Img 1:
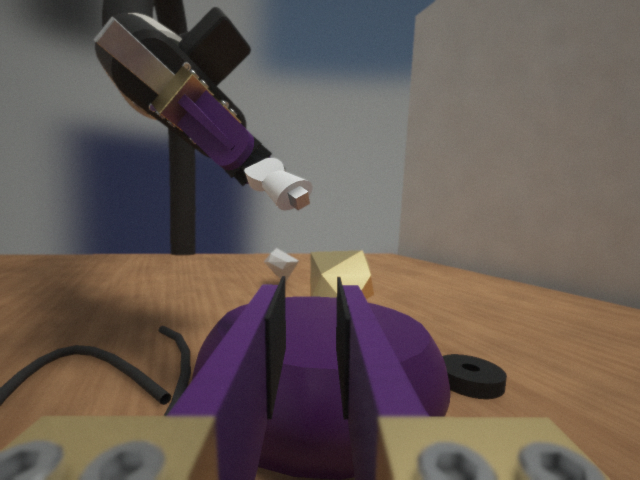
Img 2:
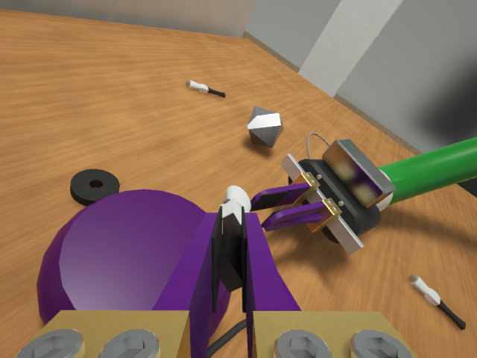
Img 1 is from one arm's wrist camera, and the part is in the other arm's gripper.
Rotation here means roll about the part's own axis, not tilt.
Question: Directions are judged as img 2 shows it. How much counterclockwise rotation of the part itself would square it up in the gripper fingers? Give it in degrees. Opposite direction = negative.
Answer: -29.2
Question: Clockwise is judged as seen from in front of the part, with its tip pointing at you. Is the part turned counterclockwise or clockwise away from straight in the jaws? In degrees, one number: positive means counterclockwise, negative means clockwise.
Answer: -29.2
